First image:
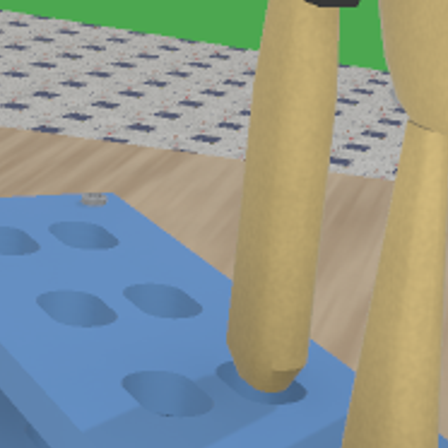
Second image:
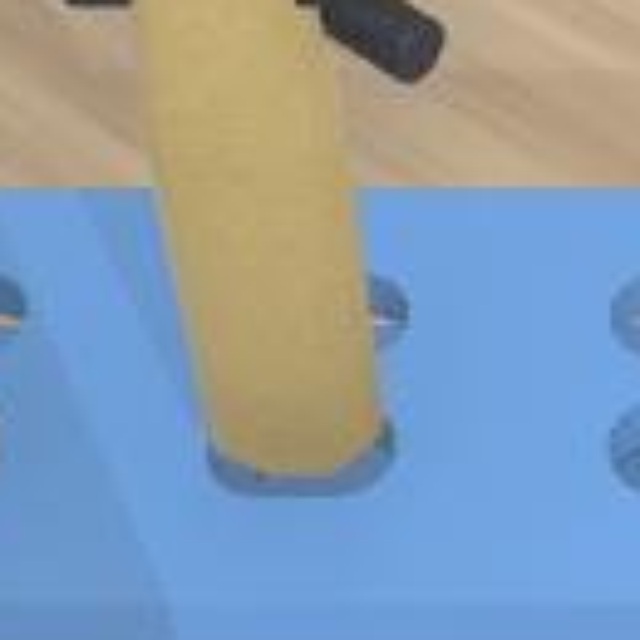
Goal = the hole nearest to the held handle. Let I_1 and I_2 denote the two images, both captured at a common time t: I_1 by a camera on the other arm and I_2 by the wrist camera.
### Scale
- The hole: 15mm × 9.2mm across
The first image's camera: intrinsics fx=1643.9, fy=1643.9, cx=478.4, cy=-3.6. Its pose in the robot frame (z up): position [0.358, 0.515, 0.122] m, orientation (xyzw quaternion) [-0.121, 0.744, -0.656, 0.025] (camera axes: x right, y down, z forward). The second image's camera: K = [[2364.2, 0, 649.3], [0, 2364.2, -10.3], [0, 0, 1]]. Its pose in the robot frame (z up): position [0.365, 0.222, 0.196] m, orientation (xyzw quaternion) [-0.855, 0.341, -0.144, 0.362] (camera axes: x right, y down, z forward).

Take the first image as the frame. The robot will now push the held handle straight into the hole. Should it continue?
Yes. It's lined up and straight, so guide it straight in.
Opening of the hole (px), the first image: (260, 381)
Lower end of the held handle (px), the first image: (262, 380)
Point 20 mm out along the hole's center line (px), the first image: (276, 232)
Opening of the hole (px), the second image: (301, 447)
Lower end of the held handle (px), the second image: (300, 449)
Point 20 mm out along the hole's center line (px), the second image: (273, 286)
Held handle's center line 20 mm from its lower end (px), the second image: (272, 289)
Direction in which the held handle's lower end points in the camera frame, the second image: [0.00, 0.72, 0.70]
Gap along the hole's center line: 0 mm
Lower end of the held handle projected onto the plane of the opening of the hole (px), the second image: (300, 450)
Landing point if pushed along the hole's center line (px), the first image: (262, 381)
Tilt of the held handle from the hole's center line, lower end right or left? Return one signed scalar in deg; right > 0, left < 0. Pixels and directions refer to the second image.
0
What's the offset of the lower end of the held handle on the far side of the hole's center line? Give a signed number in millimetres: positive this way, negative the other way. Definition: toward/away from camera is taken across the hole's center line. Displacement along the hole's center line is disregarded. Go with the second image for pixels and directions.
0
